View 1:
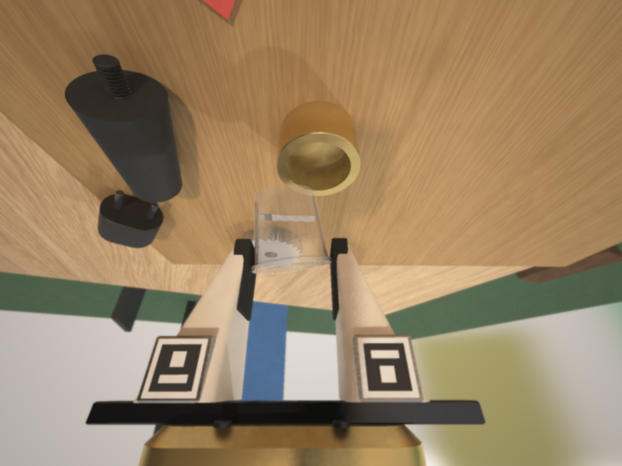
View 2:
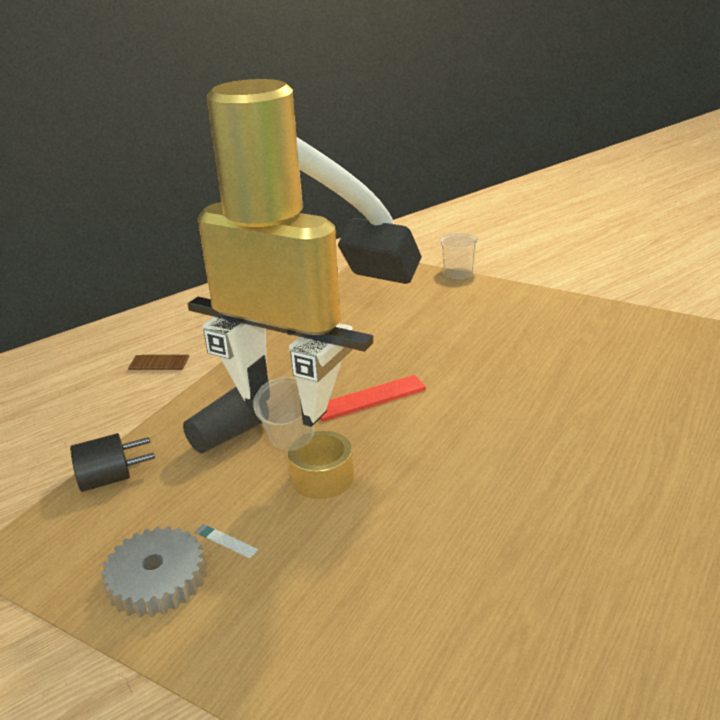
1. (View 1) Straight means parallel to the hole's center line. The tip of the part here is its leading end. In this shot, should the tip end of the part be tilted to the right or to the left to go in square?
It should be tilted to the right.
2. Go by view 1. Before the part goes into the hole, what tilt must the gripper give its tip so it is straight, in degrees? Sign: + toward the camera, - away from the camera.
-17.4°
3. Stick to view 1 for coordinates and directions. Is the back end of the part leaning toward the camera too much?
No
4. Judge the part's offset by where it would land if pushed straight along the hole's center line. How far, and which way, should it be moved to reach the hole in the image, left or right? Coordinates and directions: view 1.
16.1 mm right
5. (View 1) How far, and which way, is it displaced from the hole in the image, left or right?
16.1 mm left
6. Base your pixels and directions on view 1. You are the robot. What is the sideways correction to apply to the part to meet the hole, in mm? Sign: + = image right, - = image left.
+16.1 mm
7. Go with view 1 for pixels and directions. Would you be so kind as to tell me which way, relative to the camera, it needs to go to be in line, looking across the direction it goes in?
Toward the camera
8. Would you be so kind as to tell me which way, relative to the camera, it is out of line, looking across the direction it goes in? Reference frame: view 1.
Away from the camera
